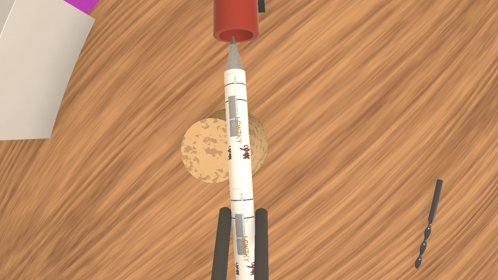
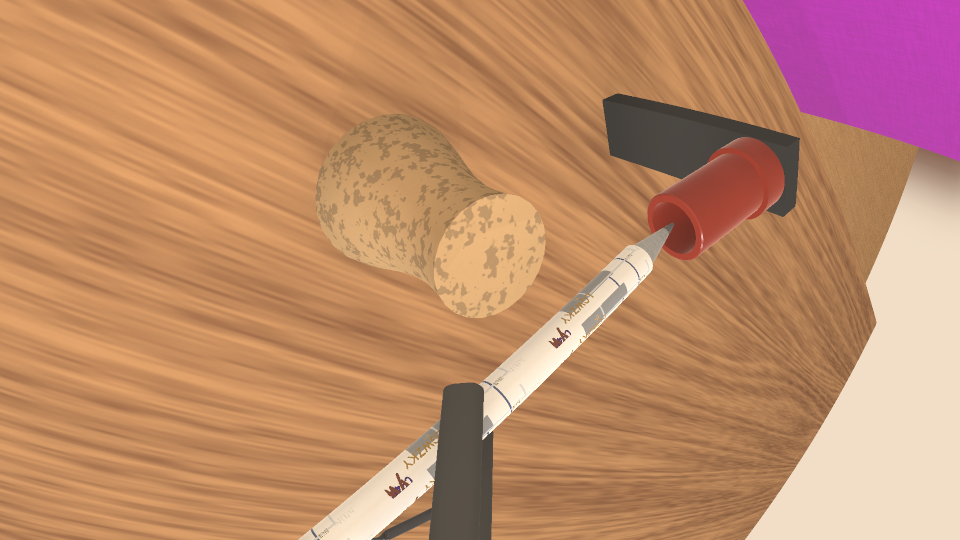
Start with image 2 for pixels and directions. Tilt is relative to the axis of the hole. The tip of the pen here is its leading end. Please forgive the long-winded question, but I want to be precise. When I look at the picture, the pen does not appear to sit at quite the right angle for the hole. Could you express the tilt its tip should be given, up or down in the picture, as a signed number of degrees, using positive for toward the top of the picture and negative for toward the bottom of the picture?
-8°
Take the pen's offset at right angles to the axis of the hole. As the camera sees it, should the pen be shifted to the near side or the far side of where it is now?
the far side
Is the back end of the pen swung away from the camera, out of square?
No
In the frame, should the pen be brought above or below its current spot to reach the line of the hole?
Below
